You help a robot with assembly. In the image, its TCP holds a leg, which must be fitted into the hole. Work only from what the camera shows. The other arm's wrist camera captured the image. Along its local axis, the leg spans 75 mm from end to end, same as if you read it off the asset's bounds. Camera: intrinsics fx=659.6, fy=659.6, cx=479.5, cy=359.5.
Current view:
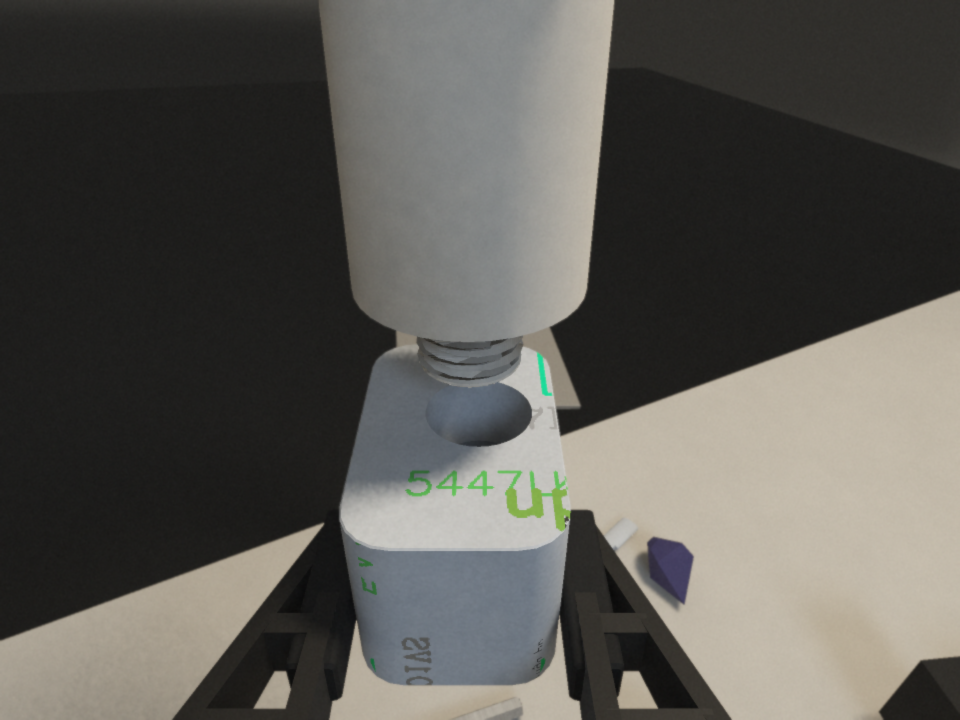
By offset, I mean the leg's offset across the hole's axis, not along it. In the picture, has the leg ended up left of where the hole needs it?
Yes

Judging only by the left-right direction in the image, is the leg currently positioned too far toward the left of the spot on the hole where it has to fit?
Yes

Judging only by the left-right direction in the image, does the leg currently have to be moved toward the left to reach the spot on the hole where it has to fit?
No

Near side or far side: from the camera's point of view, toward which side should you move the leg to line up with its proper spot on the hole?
Near side
